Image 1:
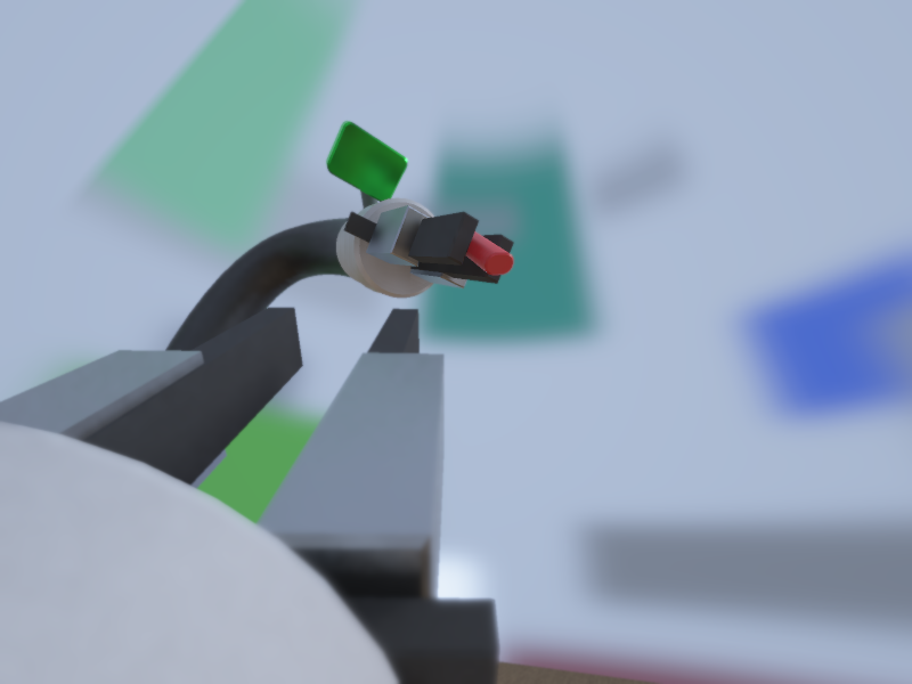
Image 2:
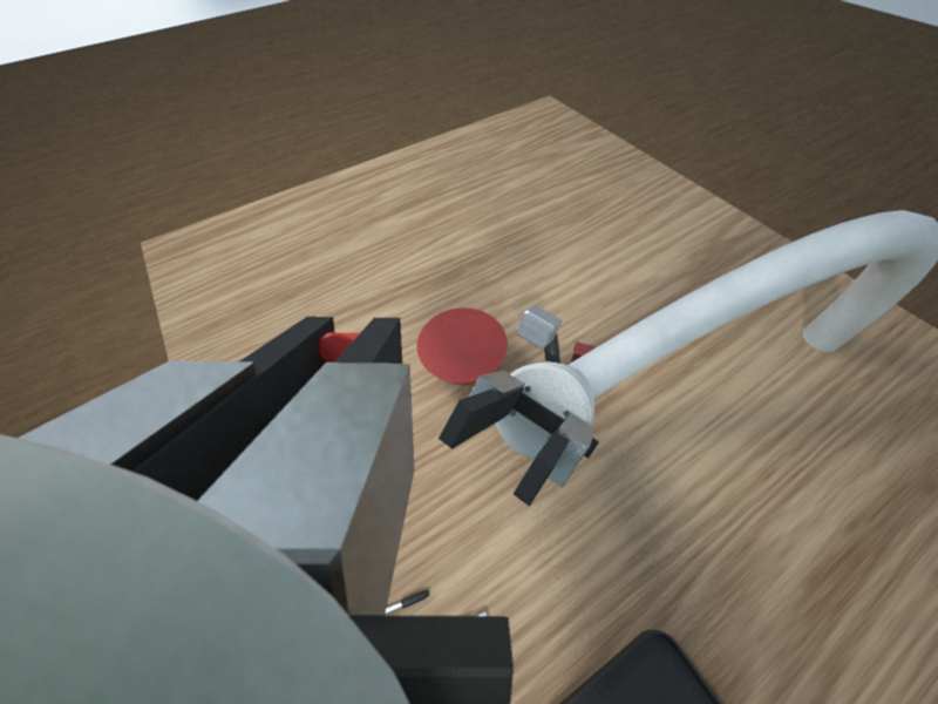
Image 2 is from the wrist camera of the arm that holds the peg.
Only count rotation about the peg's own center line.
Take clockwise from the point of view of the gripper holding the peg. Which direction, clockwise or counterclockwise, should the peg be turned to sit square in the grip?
counterclockwise
